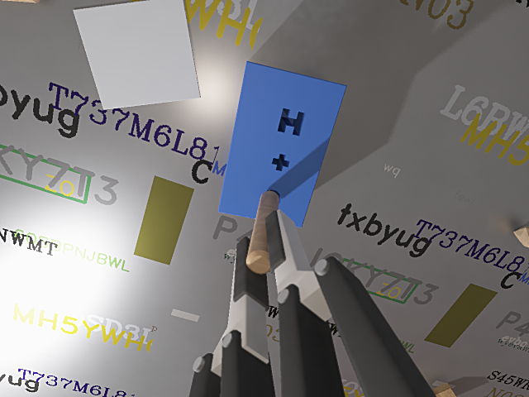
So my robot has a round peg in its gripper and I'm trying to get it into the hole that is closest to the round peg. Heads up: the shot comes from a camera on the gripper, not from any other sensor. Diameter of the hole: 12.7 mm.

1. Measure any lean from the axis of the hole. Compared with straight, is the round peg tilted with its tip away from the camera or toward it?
It's tilted with its tip away from the camera.
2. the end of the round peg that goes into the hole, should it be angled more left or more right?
left
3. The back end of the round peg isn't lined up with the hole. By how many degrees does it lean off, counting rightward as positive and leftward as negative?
-6°
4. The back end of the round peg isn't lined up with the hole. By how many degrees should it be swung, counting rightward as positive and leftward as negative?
+6°
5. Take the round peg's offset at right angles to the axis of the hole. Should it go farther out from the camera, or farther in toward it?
Farther out from the camera, 1.1 mm.
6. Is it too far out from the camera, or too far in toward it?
Too far in toward the camera, 1.1 mm.
